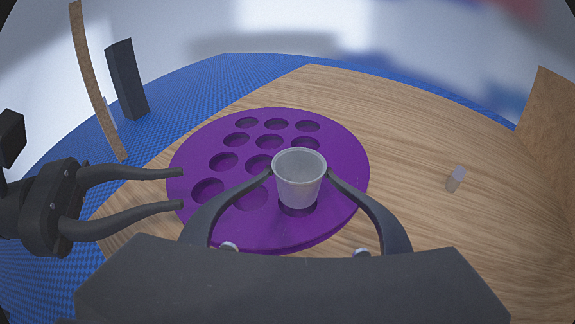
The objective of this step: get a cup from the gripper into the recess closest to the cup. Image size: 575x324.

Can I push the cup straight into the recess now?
Yes. It's lined up and straight, so push it straight in.

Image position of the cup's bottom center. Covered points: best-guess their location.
[297, 193]

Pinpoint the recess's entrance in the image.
[297, 201]

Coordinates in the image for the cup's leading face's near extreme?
[297, 208]

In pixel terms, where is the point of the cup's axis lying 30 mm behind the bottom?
[299, 168]

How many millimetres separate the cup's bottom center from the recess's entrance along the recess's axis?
11.2 mm

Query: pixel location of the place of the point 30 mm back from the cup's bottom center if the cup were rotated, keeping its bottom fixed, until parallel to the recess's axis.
[299, 168]

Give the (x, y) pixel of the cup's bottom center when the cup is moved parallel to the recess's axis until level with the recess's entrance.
[297, 201]

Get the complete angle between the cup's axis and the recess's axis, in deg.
0.0°
